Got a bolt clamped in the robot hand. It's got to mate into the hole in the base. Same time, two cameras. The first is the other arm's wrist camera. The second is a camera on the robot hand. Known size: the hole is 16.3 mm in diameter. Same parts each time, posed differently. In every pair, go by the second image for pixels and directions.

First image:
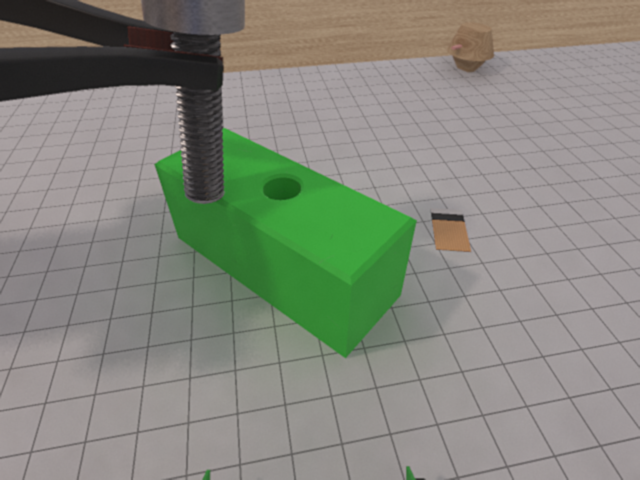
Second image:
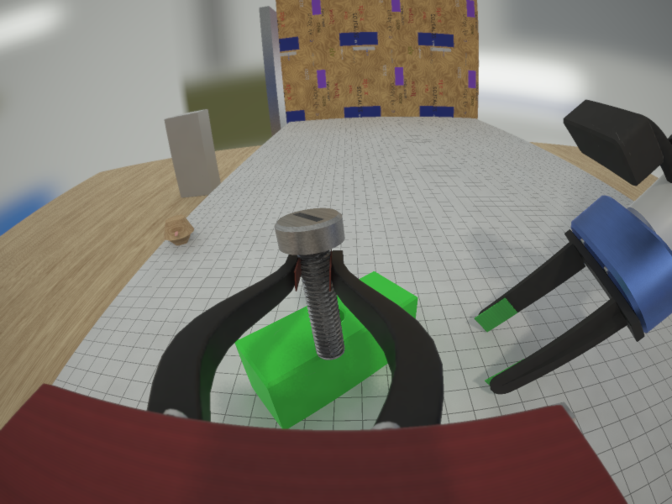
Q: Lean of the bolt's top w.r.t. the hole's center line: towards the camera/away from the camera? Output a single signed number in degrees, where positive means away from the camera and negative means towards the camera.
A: 9
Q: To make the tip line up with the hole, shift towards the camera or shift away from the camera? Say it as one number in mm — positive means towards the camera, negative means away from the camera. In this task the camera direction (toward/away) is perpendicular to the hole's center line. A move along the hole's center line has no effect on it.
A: -31.6
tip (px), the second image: [330, 351]
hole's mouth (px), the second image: [331, 315]
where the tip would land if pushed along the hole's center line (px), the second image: [331, 353]
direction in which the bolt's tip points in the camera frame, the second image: [0.13, 0.92, 0.37]

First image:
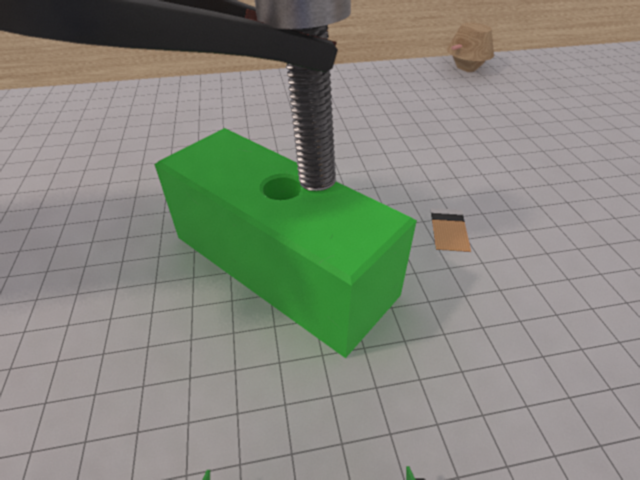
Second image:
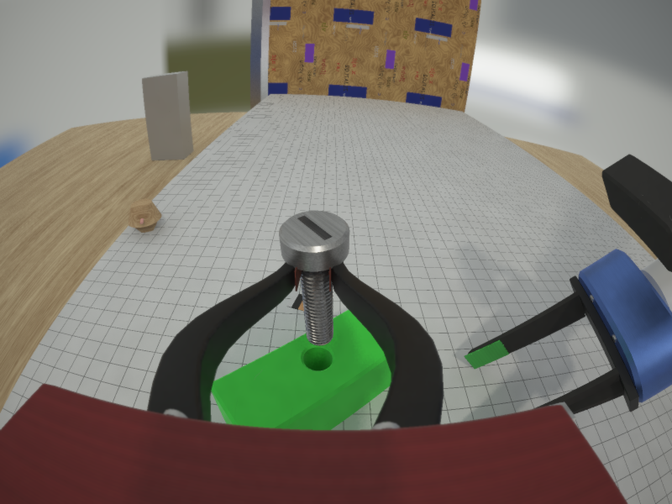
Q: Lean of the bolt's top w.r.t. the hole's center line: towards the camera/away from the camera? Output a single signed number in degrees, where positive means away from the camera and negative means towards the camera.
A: -3
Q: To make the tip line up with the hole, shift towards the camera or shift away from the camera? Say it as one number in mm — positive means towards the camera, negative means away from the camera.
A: 15.3
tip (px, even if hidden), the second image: [319, 335]
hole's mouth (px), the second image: [317, 357]
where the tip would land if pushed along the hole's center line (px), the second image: [319, 336]
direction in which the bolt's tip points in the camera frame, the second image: [0.00, 0.79, 0.62]

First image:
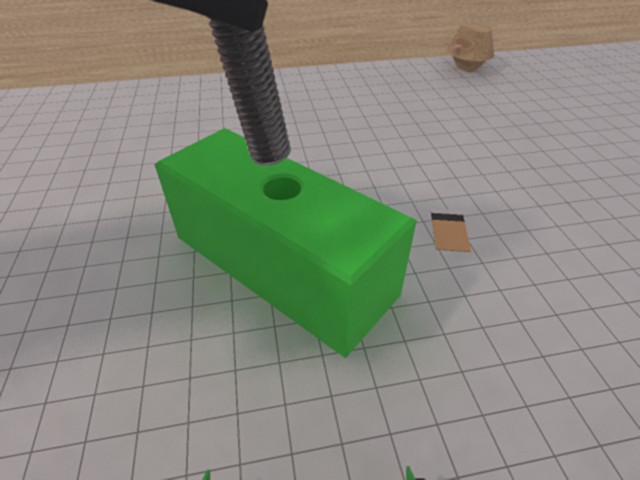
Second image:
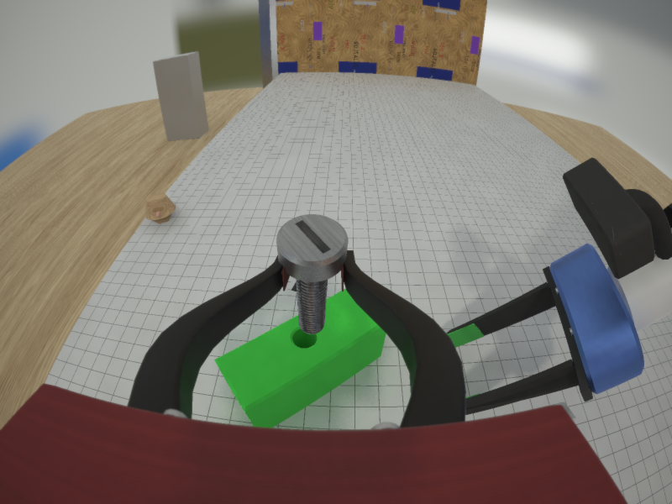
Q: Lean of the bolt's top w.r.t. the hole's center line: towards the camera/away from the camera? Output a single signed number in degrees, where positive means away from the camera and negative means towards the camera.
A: -8
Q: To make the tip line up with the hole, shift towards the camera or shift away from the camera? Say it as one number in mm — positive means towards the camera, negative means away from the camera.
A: -4.4
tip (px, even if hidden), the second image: [311, 323]
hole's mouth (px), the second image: [304, 336]
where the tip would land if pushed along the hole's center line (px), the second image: [313, 341]
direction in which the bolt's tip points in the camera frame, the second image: [-0.06, 0.66, 0.75]

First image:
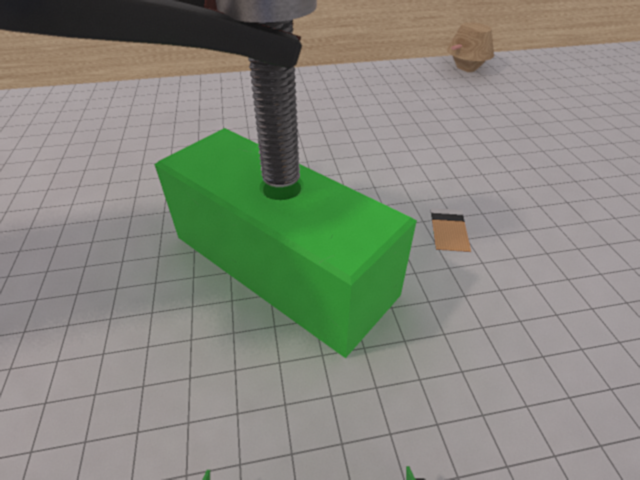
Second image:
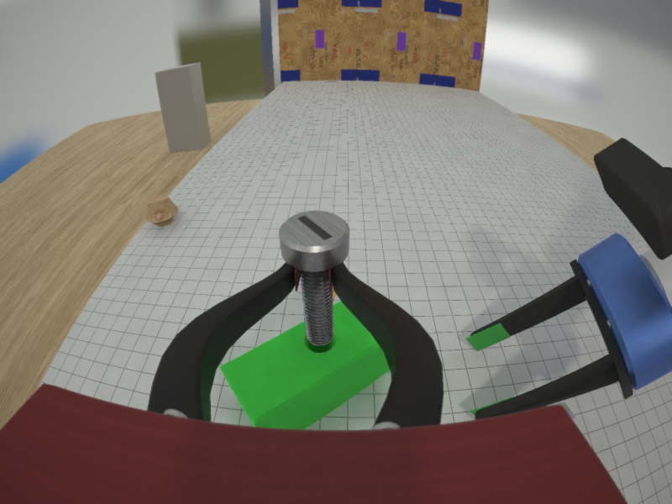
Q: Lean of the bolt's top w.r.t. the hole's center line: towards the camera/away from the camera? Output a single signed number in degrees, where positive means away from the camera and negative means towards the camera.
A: 0
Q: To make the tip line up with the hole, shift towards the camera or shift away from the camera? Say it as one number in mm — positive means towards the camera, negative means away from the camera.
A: 0.0
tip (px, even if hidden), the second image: [319, 335]
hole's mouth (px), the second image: [320, 340]
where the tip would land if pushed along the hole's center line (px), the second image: [320, 340]
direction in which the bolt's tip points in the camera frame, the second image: [0.00, 0.79, 0.62]

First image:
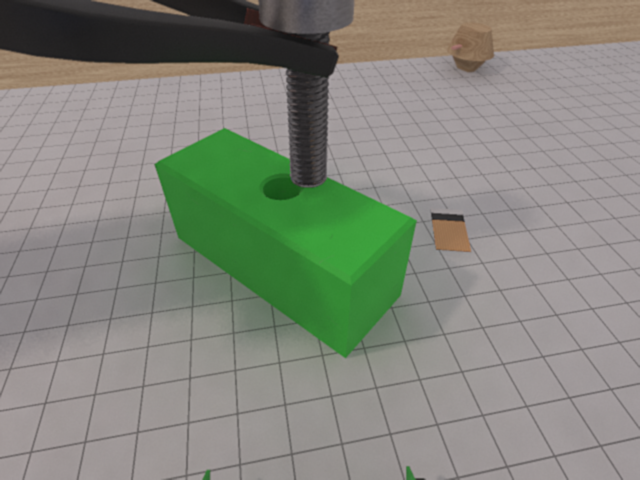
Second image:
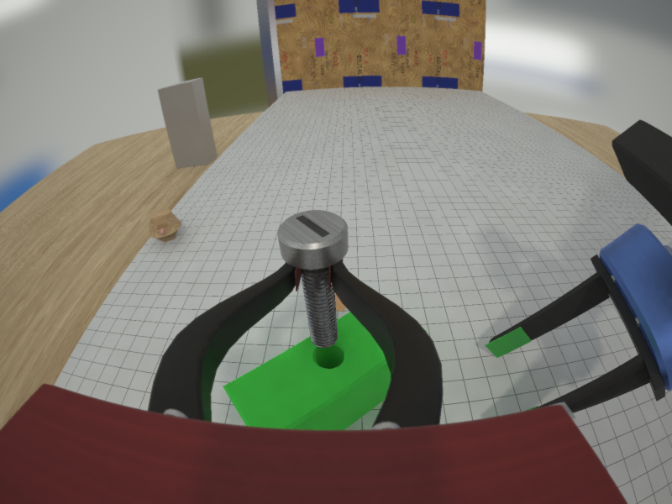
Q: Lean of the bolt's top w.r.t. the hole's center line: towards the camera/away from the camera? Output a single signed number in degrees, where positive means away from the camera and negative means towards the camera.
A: 0
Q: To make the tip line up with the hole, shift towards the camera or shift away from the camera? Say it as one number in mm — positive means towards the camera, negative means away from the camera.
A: 12.5
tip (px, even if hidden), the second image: [324, 337]
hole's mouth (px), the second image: [329, 355]
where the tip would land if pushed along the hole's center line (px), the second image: [324, 338]
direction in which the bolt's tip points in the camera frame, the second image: [0.05, 0.81, 0.59]

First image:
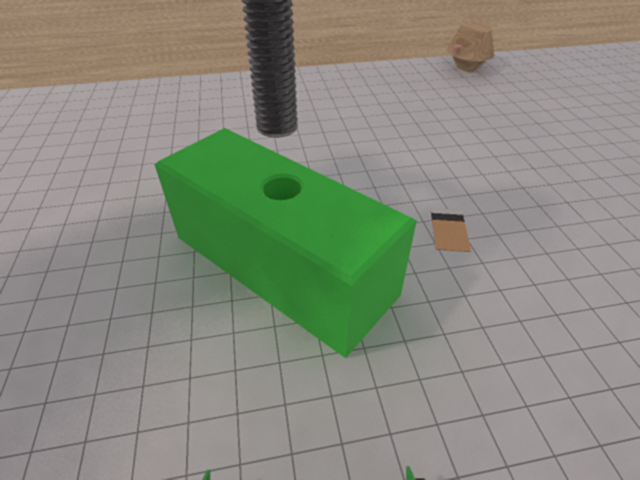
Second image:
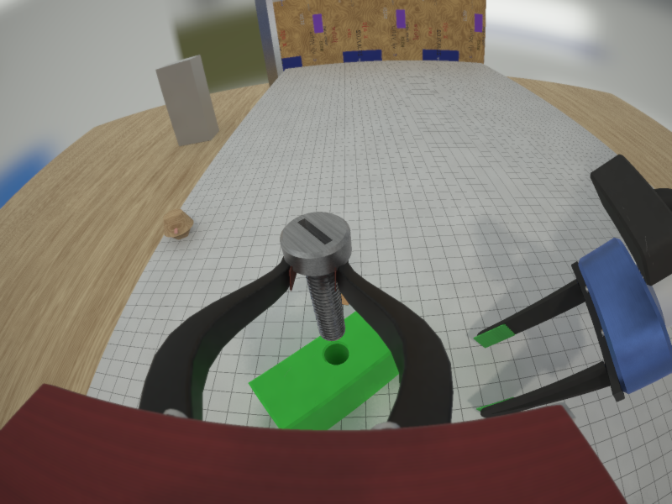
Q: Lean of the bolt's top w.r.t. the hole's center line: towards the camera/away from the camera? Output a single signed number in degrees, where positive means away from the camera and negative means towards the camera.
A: 0
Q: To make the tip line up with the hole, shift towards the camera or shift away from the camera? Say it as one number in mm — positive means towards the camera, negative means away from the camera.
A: 0.0
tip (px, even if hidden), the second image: [332, 330]
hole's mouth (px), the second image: [336, 353]
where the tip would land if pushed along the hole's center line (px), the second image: [336, 353]
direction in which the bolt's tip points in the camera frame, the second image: [0.09, 0.74, 0.67]
